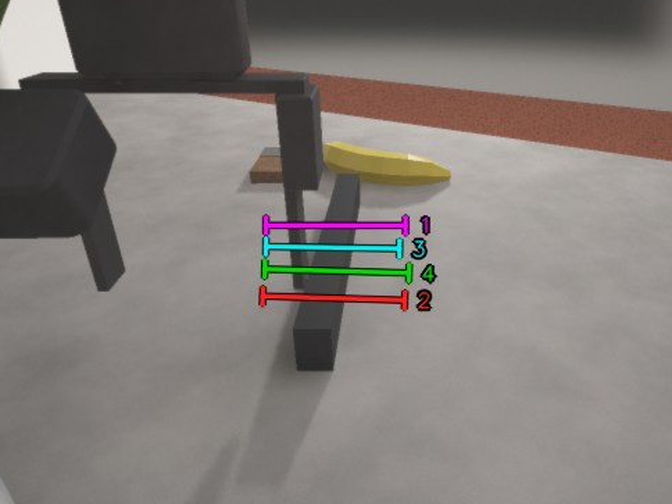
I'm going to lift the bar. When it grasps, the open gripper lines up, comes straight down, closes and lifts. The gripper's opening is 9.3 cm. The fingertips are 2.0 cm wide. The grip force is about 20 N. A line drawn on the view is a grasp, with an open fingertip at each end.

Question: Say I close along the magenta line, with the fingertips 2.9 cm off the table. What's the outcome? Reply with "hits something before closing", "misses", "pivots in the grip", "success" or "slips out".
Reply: misses
